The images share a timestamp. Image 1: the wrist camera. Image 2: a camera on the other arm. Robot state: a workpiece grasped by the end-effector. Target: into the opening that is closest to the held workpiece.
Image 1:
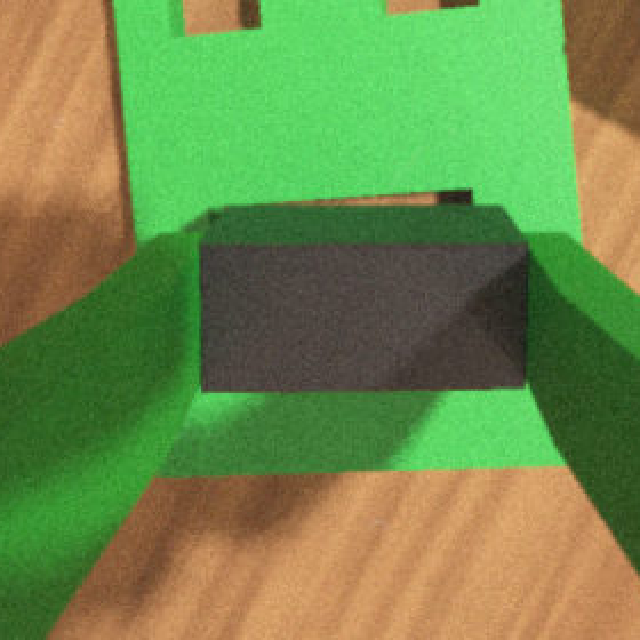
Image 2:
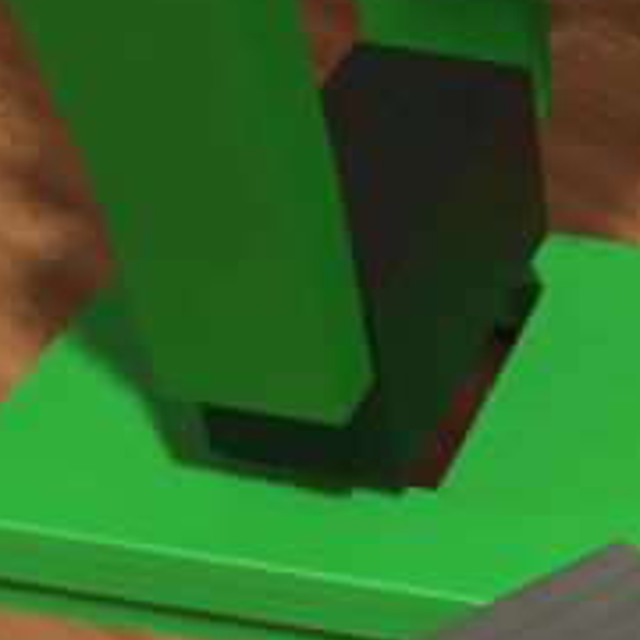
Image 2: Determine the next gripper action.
Swing the workpiece's back end 8° to the right and 8° further from the camera, pivoting on its leading end. Twist it 6° anticlockwise, as seen from its back end. Move the workpiece 6.1 mm further from the camera. Then slide it straight in.
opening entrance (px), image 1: x=343, y=264
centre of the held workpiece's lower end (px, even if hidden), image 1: x=365, y=265
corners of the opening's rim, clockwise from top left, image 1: x=208, y=207, x=472, y=187, x=485, y=323, x=220, y=337
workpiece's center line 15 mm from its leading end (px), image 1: x=365, y=292
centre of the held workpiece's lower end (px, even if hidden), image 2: x=391, y=337
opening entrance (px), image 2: x=396, y=363
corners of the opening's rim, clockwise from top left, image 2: x=360, y=254, x=546, y=285, x=438, y=491, x=220, y=455
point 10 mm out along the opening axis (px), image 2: x=398, y=297
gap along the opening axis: 7.6 mm
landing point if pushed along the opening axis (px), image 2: x=390, y=387
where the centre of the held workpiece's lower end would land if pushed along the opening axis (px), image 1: x=372, y=257
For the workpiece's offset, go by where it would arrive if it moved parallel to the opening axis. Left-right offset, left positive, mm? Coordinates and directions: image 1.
-5.9 mm
